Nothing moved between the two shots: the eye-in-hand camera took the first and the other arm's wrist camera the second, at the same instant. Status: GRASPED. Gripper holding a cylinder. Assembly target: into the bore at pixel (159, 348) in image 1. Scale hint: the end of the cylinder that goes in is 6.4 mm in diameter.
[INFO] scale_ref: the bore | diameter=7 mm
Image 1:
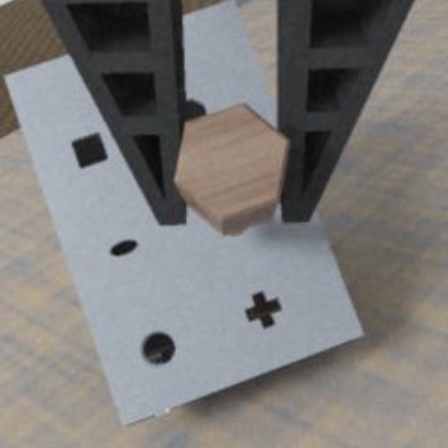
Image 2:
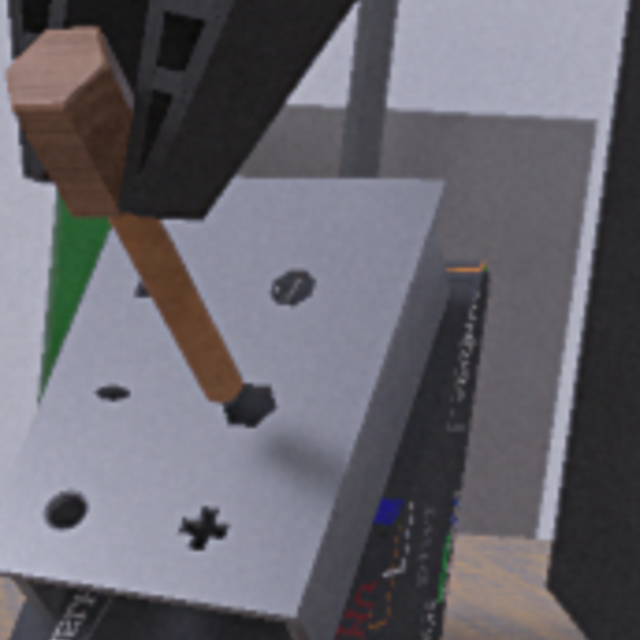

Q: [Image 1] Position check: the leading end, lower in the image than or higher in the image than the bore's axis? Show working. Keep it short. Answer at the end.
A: Leading end at (233, 221), bore at (159, 348)
Gap along the axis ≈ 11.0 mm
Pushed straight in, it lands at (232, 227)
Its miss has a component of 121.6 px toward the top of the picture
Scale that way ≈ 4.6 px/mm
Offset = 121.6 / 4.6 = 26.4 mm
So: higher
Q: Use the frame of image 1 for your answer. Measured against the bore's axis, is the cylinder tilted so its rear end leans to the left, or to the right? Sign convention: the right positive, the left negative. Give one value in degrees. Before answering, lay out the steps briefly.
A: Leading end at (233, 221)
50 mm back along its center line: (233, 185)
If it were straight, that would be at (246, 178)
The difference has a component of 13.3 px to the left
At about 6.84 px/mm, that's 13.3 / 6.84 = 1.9 mm
Its rear end leans asin(1.9 / 50) = 2° that way, so its leading end points to the right
So: -2
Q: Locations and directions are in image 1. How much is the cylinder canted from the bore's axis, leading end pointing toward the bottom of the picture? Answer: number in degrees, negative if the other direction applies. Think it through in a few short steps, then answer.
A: Leading end at (233, 221)
50 mm back along its center line: (233, 185)
If it were straight, that would be at (246, 178)
The difference has a component of 7.4 px toward the bottom of the picture
At about 6.74 px/mm, that's 7.4 / 6.74 = 1.1 mm
Its rear end leans asin(1.1 / 50) = 1° that way, so its leading end points toward the top of the picture
So: -1
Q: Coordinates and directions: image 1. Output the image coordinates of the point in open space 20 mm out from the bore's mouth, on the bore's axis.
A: (153, 352)
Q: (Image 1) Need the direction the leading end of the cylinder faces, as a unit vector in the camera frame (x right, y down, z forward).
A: [0.01, 0.13, 0.99]
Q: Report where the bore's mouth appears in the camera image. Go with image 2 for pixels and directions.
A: (66, 510)
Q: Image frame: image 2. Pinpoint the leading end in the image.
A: (223, 386)
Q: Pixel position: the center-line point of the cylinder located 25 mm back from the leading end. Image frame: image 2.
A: (171, 287)
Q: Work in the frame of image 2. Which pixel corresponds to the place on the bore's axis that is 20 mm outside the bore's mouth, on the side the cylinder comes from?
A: (24, 444)
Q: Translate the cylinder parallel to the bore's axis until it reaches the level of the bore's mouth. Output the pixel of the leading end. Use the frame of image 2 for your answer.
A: (240, 425)
